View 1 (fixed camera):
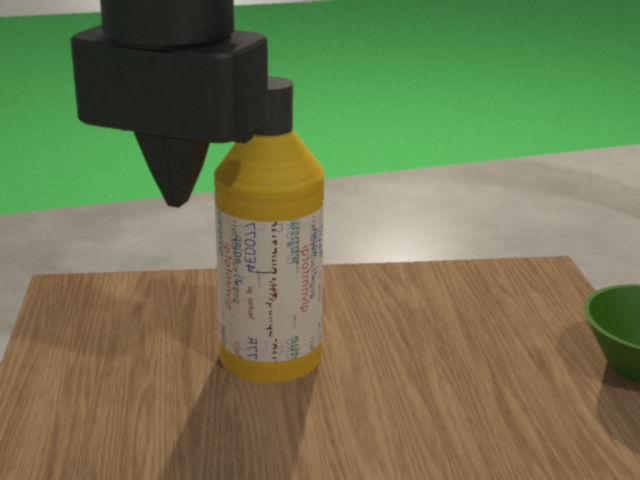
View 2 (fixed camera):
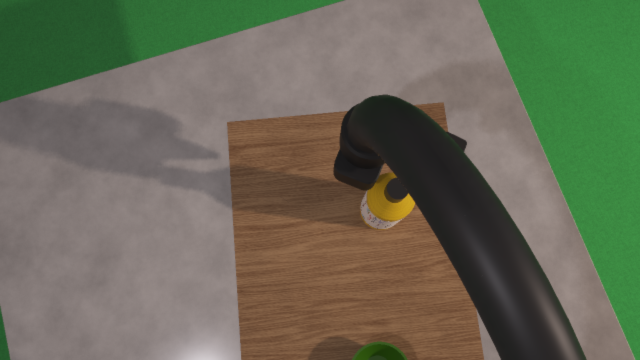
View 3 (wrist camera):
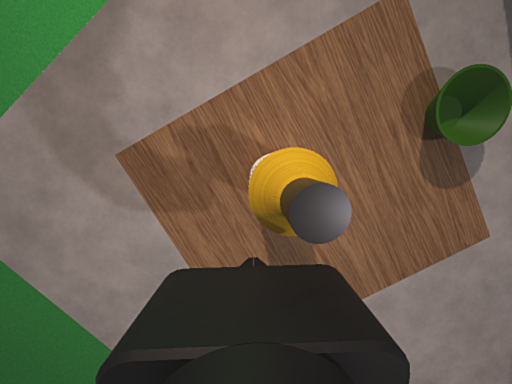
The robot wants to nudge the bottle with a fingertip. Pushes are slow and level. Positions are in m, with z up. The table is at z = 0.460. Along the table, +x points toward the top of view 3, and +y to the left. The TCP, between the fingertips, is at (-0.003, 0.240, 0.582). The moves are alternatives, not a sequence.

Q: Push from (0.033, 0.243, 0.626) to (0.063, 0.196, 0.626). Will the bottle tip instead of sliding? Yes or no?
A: Yes

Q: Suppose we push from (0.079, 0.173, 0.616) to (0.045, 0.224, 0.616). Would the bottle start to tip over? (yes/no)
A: yes
